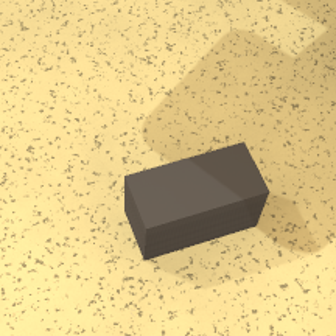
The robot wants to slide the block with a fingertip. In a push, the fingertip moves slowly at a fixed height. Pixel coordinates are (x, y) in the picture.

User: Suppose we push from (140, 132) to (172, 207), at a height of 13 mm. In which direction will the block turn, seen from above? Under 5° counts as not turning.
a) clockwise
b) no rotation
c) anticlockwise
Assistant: c
